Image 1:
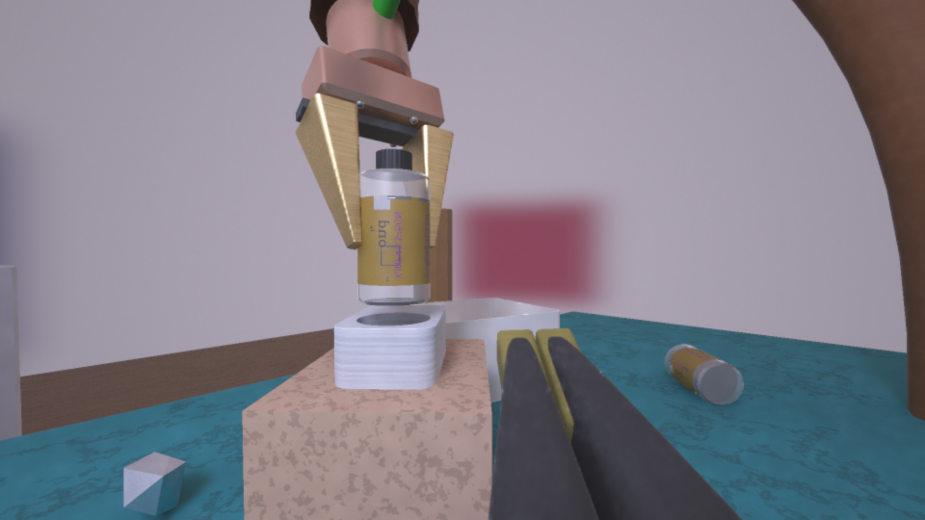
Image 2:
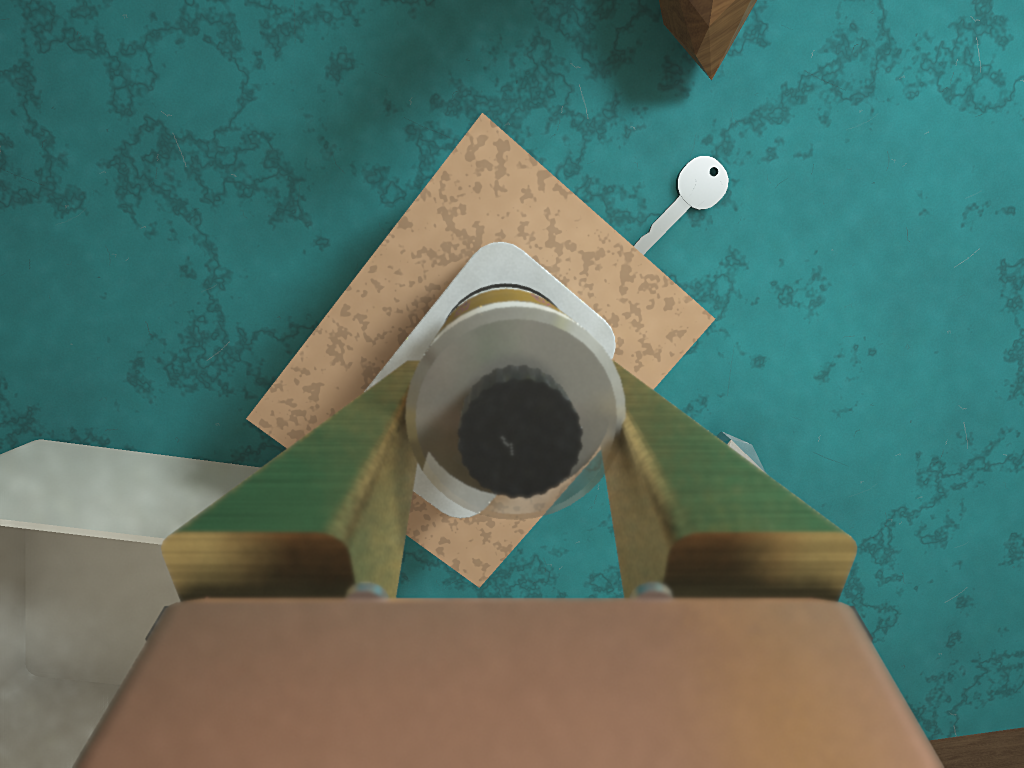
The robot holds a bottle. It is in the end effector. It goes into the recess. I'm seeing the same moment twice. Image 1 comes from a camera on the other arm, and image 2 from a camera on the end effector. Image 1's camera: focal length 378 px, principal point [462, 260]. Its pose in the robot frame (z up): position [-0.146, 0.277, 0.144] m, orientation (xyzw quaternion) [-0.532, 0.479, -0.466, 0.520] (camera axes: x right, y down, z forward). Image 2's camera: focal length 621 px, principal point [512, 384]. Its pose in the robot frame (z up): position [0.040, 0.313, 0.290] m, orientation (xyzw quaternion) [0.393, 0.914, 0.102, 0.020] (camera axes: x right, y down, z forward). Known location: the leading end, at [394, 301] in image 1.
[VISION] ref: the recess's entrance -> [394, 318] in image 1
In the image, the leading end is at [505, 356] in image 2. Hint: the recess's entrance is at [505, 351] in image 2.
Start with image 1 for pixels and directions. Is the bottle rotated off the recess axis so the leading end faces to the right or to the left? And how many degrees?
0°

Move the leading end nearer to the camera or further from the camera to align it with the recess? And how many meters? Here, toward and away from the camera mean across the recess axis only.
0.000 m
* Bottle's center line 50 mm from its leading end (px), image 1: [394, 210]
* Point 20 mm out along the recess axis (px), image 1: [393, 282]
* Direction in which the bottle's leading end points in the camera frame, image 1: [0.00, 1.00, 0.02]
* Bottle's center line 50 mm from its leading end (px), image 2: [512, 395]
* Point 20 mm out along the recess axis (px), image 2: [508, 362]
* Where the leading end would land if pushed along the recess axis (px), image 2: [504, 351]
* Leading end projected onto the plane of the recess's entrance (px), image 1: [394, 318]
